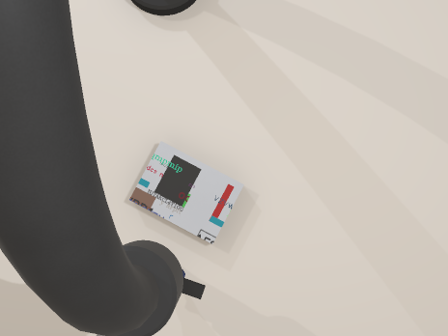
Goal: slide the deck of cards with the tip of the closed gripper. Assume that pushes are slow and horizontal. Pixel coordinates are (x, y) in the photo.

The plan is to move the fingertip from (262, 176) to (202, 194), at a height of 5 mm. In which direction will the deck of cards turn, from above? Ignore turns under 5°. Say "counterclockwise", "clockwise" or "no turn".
clockwise
